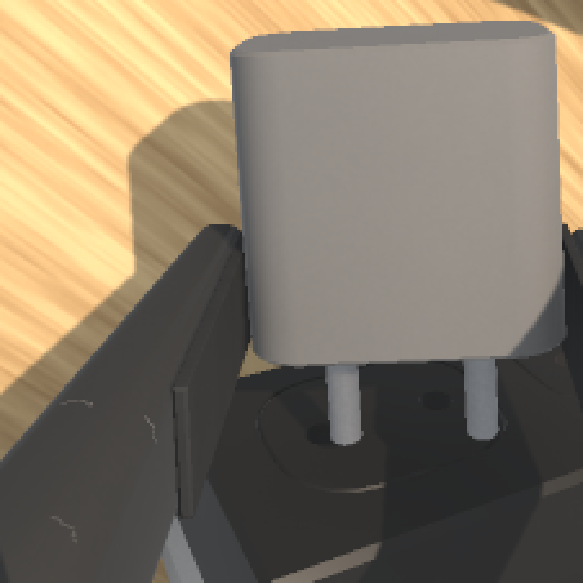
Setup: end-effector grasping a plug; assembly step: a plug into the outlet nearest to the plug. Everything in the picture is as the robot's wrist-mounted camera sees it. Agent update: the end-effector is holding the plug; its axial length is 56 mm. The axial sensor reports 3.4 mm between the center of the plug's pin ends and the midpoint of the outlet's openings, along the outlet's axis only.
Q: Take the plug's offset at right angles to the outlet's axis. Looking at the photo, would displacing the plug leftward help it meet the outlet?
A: Yes
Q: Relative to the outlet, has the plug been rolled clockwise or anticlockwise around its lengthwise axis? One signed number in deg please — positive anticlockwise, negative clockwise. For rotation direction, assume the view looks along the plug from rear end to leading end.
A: -28
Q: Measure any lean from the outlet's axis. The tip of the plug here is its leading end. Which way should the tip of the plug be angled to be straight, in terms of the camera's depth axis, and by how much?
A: Away from the camera, 5°
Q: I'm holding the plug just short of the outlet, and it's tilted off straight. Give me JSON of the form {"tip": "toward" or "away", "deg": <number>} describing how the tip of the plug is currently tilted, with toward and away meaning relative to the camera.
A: {"tip": "toward", "deg": 5}
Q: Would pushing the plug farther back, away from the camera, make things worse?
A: No
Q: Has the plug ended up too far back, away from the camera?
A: No
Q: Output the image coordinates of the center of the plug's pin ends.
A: (414, 436)
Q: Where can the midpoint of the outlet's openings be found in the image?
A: (380, 416)
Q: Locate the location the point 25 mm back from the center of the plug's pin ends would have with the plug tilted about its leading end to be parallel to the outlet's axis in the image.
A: (415, 269)
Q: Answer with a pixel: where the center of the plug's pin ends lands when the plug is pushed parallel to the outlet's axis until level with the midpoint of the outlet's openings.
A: (414, 458)
